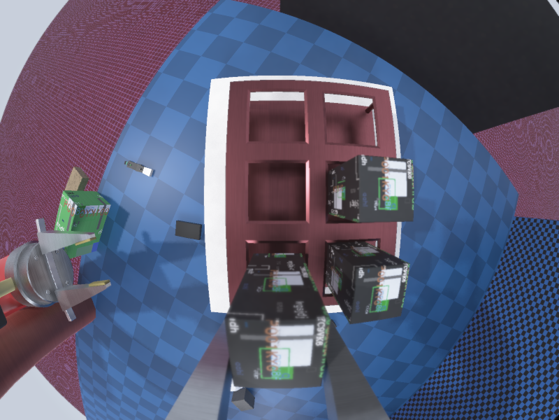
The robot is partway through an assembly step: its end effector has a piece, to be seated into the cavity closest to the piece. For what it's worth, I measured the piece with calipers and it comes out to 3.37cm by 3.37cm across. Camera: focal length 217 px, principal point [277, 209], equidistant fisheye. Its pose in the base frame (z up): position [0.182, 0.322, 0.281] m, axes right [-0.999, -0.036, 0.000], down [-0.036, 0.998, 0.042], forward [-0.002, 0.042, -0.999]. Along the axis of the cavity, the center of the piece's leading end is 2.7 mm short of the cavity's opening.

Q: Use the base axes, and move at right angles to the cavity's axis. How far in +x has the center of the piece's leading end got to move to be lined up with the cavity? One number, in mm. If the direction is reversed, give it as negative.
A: 0.4
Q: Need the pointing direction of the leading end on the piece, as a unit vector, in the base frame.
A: [0.00, 0.00, -1.00]
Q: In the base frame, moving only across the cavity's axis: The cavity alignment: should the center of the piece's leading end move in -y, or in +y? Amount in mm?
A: -y, 2.8 mm
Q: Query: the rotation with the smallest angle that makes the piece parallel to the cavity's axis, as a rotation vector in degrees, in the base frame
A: [0, 0, 0]
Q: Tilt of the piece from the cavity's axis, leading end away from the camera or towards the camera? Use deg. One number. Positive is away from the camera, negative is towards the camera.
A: 0.0
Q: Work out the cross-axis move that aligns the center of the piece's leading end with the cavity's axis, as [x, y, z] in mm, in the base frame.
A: [0.4, -2.8, 0.0]
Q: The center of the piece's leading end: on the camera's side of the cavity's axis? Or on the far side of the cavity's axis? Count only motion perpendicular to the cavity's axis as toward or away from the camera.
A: Far side
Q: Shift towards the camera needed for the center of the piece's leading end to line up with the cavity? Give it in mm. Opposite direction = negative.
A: 2.8
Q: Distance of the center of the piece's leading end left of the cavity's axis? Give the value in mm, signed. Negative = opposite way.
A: -0.3
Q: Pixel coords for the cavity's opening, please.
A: [277, 270]
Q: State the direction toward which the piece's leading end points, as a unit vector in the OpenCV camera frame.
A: [0.00, -0.04, 1.00]
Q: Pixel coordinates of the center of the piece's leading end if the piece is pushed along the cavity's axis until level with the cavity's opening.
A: [277, 274]
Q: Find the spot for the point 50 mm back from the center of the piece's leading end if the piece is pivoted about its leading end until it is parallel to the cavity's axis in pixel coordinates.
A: [277, 308]
